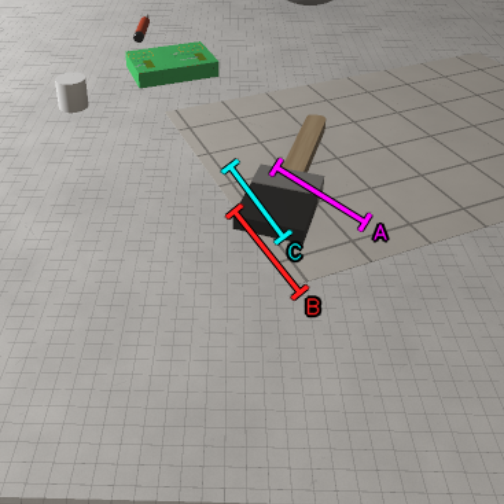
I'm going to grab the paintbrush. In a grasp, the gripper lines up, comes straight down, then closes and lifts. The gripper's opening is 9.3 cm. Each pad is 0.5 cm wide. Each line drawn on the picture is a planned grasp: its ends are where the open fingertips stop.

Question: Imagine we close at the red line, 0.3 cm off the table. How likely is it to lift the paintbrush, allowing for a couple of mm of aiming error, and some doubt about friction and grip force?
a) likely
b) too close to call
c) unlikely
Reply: c
